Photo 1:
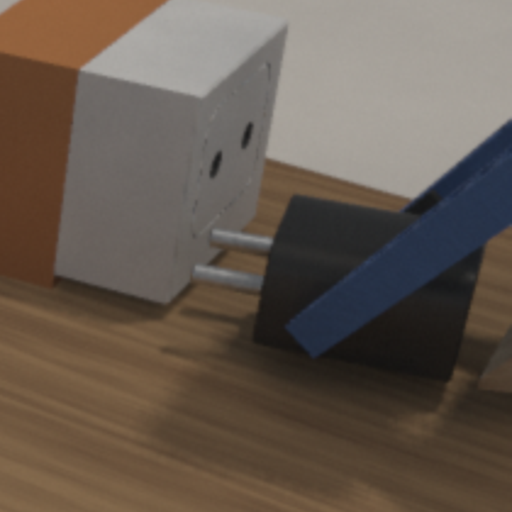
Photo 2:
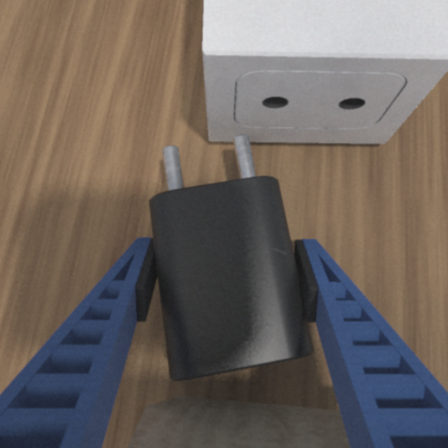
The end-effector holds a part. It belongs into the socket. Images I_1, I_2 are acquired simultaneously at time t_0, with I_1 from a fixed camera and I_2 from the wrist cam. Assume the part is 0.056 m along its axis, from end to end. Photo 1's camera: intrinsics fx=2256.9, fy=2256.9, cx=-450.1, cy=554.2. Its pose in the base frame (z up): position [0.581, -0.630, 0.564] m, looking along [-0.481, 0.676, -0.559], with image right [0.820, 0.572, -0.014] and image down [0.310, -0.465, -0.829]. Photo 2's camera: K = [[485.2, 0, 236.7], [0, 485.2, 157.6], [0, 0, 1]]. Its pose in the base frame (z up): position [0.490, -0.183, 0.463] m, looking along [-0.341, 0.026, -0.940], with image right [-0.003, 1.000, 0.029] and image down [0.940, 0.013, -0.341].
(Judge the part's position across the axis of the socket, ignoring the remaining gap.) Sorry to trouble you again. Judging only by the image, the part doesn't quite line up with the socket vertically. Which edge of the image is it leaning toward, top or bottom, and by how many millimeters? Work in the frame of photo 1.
Bottom, 23.3 mm
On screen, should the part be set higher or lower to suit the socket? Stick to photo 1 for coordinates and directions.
higher
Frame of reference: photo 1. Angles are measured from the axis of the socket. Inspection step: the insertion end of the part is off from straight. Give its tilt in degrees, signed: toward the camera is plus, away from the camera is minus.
10°
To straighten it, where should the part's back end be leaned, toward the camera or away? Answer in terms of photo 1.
It should be leaned toward the camera.
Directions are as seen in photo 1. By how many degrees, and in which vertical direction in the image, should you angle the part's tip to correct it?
4° up
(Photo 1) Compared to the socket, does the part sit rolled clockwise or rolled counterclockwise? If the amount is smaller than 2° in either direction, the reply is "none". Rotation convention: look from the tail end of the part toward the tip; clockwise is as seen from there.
none
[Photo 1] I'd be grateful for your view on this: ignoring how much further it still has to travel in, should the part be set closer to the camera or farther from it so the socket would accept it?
farther
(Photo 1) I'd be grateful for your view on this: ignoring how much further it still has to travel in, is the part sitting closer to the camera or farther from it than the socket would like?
closer
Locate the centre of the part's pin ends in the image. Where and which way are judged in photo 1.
[201, 254]
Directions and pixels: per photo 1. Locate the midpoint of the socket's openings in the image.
[231, 150]
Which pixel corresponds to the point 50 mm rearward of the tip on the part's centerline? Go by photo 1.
[442, 300]
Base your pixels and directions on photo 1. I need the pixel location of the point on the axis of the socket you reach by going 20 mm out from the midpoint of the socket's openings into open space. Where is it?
[320, 170]
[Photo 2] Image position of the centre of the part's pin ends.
[205, 141]
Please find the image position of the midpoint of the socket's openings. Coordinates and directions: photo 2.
[313, 103]
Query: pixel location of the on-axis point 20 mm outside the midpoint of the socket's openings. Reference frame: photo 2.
[317, 180]
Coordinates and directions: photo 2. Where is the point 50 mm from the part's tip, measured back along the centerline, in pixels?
[237, 338]
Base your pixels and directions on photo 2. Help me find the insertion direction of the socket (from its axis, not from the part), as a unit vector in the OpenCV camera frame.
[0.00, -0.94, 0.34]
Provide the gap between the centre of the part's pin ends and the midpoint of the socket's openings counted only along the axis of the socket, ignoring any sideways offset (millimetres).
5.5 mm
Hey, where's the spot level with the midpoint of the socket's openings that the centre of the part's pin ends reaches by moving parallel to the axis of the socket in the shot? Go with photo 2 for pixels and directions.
[206, 123]
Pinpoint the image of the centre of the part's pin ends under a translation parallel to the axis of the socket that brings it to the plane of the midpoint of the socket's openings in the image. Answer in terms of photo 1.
[176, 248]
